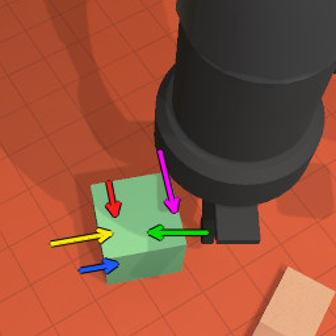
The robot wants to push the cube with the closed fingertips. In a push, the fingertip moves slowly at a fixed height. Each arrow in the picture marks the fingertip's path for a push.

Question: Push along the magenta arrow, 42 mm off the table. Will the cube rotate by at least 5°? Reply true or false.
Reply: true
